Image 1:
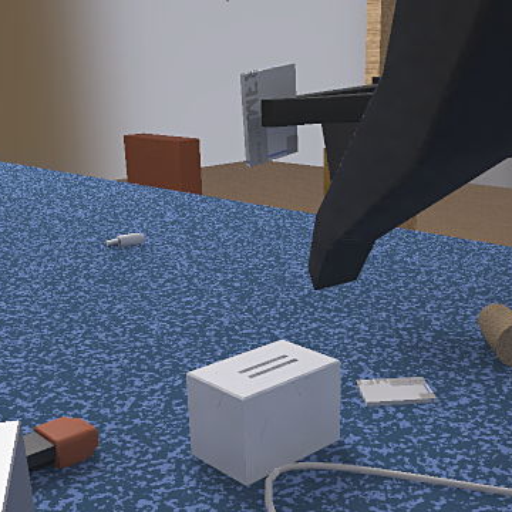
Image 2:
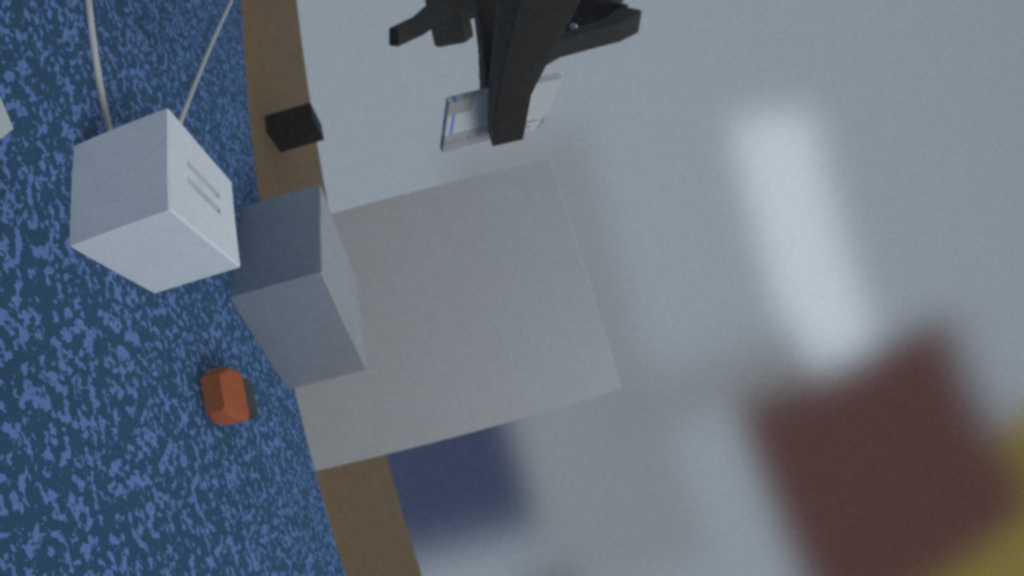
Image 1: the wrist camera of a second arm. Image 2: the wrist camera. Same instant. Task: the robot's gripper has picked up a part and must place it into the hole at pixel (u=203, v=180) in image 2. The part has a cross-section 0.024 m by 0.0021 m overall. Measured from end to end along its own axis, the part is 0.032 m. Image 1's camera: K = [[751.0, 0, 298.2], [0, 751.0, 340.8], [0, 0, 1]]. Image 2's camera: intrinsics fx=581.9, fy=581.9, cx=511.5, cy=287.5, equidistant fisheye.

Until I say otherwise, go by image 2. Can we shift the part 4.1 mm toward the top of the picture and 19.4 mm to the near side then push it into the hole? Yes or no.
No. That move goes the wrong way. Swing the part's back end 10 degrees to the near side, pivoting on its leading end. Move the part 4.1 mm toward the top of the picture and 19.4 mm to the far side. Then slide it straight in.

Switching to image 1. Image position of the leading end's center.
[272, 159]

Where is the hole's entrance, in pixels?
[273, 368]

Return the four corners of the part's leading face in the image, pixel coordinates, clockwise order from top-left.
[246, 166], [294, 151], [298, 152], [250, 167]

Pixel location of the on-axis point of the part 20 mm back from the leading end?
[270, 103]

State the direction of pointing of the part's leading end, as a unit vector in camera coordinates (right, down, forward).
[0.03, 0.86, 0.51]

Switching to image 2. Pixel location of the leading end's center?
[443, 126]

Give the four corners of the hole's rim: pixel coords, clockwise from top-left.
[186, 158], [218, 193], [219, 199], [186, 166]

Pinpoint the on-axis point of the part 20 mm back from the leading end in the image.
[512, 109]

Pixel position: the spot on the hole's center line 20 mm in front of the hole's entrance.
[262, 161]

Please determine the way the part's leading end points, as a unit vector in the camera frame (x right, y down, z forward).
[-0.91, 0.31, -0.27]

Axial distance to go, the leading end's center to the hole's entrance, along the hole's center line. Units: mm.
74.9 mm

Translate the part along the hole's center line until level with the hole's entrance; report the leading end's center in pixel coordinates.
[185, 200]

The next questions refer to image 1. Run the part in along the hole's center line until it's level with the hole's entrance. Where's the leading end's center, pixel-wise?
[276, 348]

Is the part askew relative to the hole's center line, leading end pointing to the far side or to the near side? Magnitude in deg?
10 degrees to the far side

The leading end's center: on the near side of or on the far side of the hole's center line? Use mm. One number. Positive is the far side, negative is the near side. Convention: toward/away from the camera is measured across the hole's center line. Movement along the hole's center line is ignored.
19.8
